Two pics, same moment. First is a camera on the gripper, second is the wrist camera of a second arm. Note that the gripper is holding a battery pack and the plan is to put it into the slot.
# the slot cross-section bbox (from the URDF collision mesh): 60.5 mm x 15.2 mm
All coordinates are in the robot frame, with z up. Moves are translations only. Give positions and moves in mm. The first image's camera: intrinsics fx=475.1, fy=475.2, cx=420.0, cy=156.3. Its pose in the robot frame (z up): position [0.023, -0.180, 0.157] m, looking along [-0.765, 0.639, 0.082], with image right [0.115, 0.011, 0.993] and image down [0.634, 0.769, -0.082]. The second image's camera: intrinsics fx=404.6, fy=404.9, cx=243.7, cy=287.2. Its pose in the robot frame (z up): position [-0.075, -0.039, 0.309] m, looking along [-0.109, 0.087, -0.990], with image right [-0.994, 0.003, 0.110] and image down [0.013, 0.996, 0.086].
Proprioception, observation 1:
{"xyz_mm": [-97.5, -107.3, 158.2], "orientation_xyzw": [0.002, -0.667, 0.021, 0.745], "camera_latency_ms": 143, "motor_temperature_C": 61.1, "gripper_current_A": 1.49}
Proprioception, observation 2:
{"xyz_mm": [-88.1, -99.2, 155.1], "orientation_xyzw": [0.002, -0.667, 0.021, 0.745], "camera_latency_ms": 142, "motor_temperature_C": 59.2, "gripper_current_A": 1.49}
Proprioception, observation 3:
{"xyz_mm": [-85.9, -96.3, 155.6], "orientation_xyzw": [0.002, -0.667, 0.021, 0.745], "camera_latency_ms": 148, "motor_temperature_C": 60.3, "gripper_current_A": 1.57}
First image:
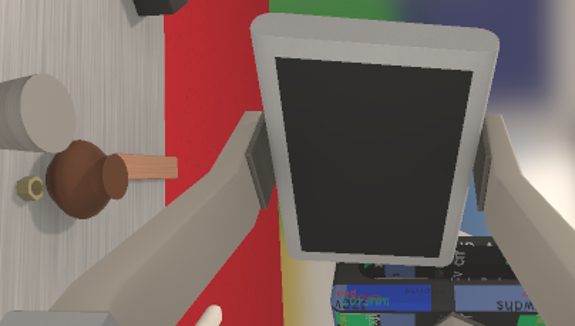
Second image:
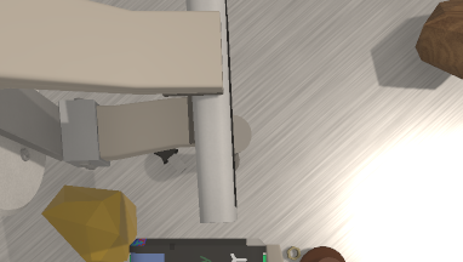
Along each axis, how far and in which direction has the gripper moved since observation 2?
[2.2, 2.9, 0.5]
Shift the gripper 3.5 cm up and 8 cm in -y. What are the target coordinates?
[-85.9, -176.3, 190.6]
